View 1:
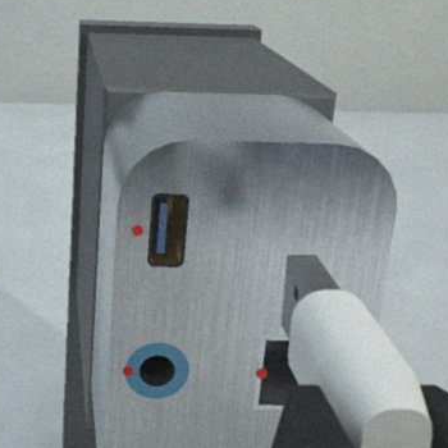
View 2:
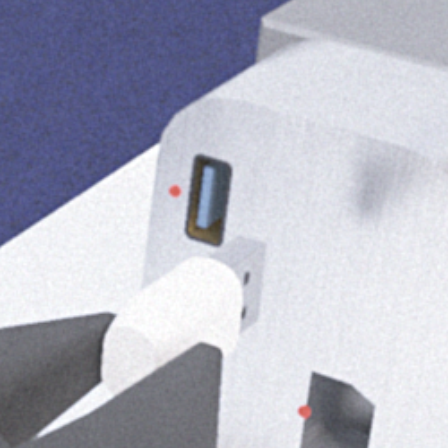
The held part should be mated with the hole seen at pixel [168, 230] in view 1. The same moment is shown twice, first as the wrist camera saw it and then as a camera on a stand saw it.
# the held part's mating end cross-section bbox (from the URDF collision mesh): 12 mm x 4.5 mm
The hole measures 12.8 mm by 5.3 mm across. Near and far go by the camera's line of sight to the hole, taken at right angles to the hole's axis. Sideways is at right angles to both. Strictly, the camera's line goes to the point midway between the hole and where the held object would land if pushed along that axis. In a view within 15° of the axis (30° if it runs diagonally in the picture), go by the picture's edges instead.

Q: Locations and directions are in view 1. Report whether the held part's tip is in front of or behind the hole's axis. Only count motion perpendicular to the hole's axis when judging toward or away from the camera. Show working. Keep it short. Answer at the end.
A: View 1: tip at x=298, y=290, hole at x=168, y=230
View 2: tip at x=248, y=277, hole at x=208, y=200
Let g be the gap along the axis, d the offset away from view 1's camera, and s the offset to the right in view 1
s ≈ 14.6 mm
In view 1 it looks 14.6 mm out along the axis: 0.45 g + 0.89 d - 0.11 s = 14.6
In view 2 it looks 11.9 mm across the axis (down is positive): 0.95 d + 0.31 s = 11.9
Solving: g = 20.7 mm, d = 7.8 mm
So: behind
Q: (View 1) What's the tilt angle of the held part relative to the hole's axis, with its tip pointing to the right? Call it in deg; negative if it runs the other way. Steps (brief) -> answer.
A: Tip at x=298, y=290
30 mm back along its center line: x=379, y=424
If it were straight, that would be at x=384, y=425
The difference has a component of 4.8 px to the left
At about 9.04 px/mm, that's 4.8 / 9.04 = 0.5 mm
Its back end leans asin(0.5 / 30) = 1° that way, so its tip points to the right
So: 1
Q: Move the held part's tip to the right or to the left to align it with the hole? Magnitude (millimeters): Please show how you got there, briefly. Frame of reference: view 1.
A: Tip at x=298, y=290, hole at x=168, y=230
Gap along the axis ≈ 20.8 mm
Pushed straight in, it lands at x=260, y=231
Its miss has a component of 82.6 px to the right
Scale that way ≈ 5.66 px/mm
Offset = 82.6 / 5.66 = 14.6 mm
So: 14.6 mm left
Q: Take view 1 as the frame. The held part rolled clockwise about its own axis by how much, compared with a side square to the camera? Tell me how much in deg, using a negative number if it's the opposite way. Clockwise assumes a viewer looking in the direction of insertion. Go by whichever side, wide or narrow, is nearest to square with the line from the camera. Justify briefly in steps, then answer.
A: Across its tip, its midline runs from x=283, y=290 to x=313, y=290
Square to the camera, that would run from x=285, y=297 to x=311, y=283
So it's rolled about 32° clockwise
So: 32
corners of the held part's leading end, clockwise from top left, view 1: x=286, y=253, x=316, y=253, x=309, y=325, x=280, y=325
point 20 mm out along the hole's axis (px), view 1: x=188, y=287
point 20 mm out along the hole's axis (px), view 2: x=145, y=244
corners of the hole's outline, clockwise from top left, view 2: x=197, y=156, x=229, y=166, x=219, y=244, x=187, y=234
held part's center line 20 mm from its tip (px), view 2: x=180, y=326
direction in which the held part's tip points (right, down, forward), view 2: [0.58, -0.28, 0.76]
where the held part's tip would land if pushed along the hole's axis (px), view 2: x=310, y=229
